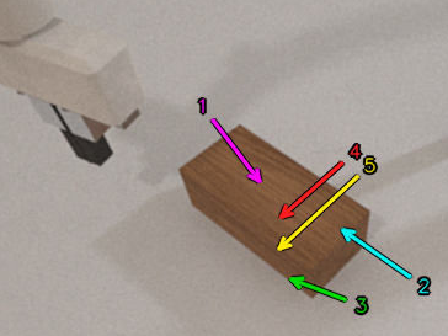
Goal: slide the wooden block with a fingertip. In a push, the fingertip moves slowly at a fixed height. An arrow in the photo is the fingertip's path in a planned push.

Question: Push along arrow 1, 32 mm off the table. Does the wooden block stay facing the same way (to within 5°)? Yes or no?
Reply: Yes

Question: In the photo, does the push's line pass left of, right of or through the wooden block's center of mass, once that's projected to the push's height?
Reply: Through it

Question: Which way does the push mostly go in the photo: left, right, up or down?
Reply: down

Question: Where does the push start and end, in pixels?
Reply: From (213, 120) to (259, 180)
